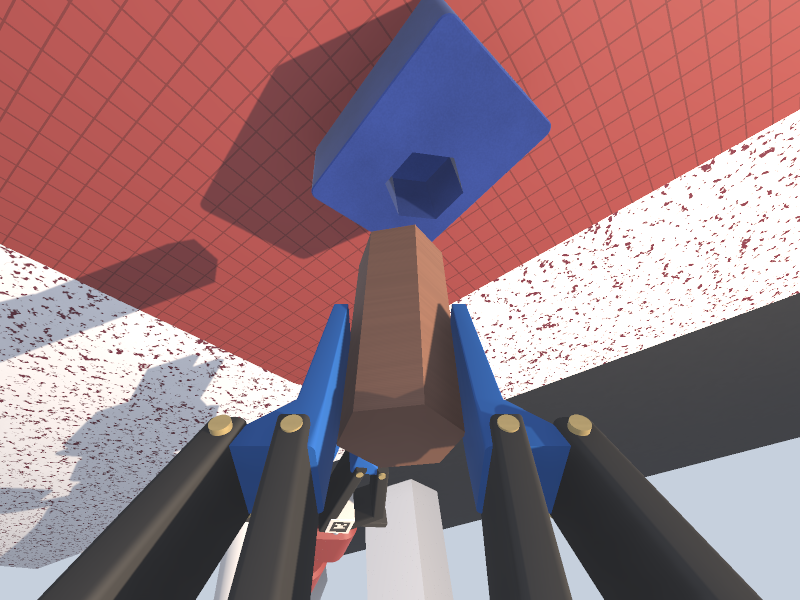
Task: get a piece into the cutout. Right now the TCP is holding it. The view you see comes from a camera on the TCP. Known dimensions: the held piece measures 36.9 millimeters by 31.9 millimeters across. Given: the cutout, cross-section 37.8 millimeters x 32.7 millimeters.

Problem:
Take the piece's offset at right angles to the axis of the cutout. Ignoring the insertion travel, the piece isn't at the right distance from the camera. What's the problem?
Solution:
It's too far from the camera.

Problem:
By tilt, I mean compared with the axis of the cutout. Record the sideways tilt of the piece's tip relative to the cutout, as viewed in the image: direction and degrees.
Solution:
Right, 4.5°

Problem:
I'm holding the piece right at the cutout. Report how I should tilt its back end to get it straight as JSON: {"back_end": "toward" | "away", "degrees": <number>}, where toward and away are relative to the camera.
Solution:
{"back_end": "away", "degrees": 5.8}

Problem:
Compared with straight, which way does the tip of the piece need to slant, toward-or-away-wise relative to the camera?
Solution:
Toward the camera

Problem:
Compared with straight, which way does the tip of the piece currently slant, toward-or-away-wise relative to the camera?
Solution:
Away from the camera

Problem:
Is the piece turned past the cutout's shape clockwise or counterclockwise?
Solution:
counterclockwise

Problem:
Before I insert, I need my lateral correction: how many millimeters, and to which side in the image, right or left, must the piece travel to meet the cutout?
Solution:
17.3 mm, right

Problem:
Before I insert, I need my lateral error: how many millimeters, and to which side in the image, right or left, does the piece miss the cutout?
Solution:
17.3 mm, left
